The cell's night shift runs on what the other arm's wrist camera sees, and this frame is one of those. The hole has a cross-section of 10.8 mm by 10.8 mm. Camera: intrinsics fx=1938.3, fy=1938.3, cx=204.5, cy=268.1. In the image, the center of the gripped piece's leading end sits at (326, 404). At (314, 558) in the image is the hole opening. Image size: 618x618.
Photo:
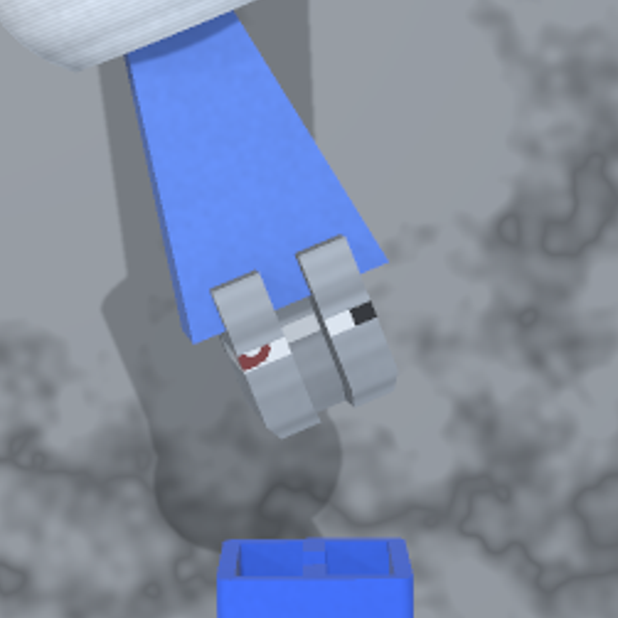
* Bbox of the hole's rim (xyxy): [234, 541, 394, 575]
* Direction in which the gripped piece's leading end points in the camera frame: [0.37, 0.92, 0.15]
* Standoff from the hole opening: 11.1 mm
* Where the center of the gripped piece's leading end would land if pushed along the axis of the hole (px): (329, 562)
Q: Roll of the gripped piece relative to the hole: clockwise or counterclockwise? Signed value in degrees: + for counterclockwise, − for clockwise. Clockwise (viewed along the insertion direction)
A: 10
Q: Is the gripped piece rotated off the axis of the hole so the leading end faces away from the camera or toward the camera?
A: Away
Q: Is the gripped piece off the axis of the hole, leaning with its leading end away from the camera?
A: Yes
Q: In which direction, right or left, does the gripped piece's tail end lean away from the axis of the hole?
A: Left
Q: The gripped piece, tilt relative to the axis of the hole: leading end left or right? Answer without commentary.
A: Right
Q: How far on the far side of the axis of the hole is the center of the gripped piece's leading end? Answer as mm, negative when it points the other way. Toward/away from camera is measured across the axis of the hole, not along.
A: -1.3
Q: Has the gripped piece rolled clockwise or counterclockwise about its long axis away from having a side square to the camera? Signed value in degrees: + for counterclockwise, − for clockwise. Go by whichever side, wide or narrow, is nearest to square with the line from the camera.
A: 6
